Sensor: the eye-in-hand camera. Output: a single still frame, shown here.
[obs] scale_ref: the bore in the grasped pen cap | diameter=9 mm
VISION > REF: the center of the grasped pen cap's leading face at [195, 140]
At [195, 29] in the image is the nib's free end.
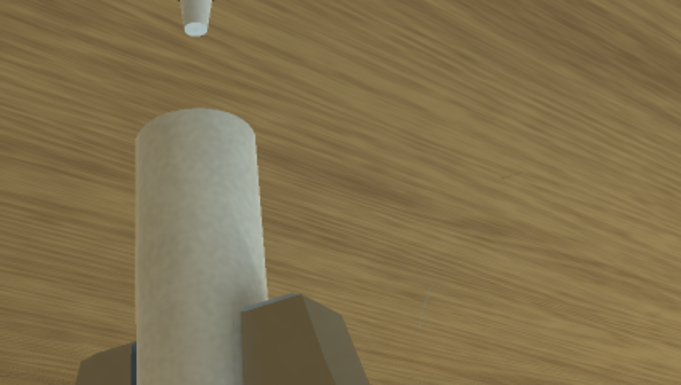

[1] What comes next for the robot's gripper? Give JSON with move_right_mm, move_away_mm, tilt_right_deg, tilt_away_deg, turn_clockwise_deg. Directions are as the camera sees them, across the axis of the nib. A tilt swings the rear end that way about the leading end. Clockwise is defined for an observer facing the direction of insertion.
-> {"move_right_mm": 0.0, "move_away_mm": -3.9, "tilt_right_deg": -2, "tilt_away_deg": 1, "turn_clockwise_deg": 0}
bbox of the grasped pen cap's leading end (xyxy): [135, 106, 254, 171]
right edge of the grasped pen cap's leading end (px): [255, 138]
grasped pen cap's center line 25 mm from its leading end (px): [205, 372]
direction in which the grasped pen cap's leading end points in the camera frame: [-0.05, -0.82, 0.56]
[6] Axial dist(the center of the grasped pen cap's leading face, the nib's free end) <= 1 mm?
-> no
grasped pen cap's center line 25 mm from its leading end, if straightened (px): [195, 374]
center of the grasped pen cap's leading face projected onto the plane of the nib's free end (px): [195, 51]
